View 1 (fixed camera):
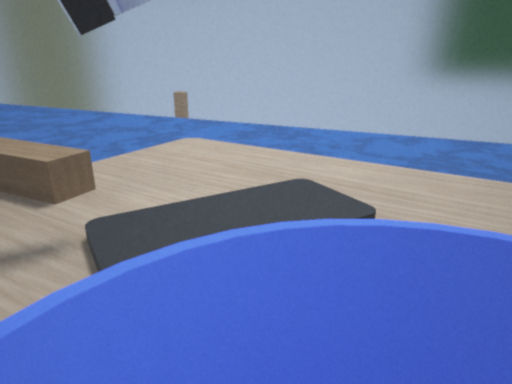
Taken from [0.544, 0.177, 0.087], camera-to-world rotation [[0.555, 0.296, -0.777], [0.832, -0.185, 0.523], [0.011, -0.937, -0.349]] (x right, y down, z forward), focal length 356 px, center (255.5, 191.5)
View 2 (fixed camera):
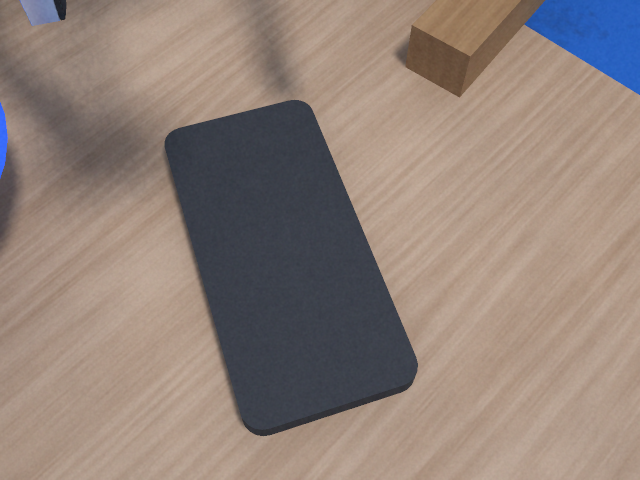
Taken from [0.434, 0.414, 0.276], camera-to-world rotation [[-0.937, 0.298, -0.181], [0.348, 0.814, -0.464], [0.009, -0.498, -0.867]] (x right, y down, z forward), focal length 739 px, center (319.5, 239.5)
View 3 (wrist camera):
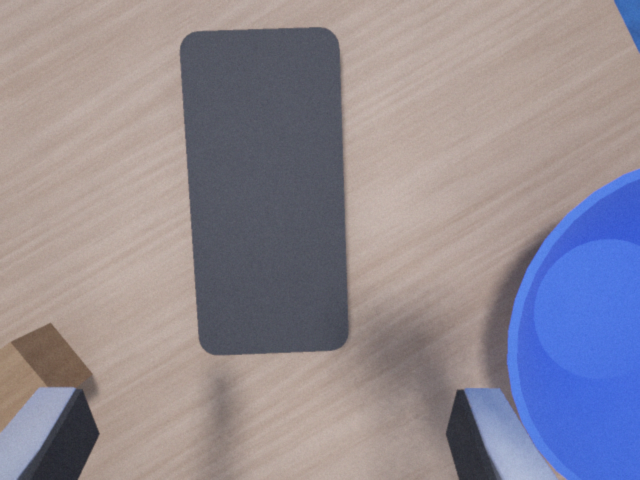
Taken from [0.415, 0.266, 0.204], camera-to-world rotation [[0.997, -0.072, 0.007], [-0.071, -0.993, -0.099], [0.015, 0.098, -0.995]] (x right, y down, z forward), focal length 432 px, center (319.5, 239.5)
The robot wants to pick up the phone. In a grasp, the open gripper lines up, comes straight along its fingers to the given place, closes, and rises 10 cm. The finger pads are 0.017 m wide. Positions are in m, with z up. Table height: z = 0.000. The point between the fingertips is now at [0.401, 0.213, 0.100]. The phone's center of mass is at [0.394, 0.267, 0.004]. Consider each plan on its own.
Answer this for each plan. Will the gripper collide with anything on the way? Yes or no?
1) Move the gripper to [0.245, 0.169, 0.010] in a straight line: Yes
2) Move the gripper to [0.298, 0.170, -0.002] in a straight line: Yes
